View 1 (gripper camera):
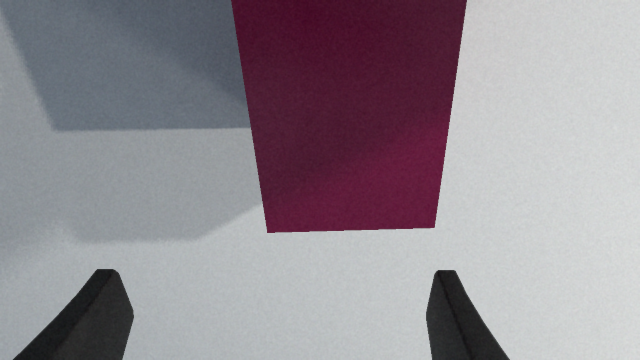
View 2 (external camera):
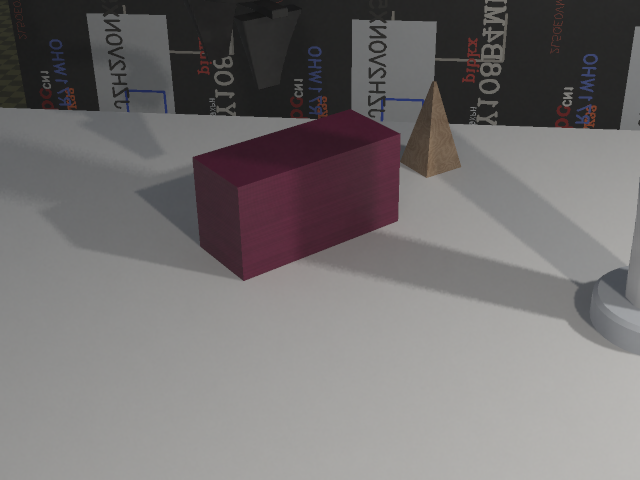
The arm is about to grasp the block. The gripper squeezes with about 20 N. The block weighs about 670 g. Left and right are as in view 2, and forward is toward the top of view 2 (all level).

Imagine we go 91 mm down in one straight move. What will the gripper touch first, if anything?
The block
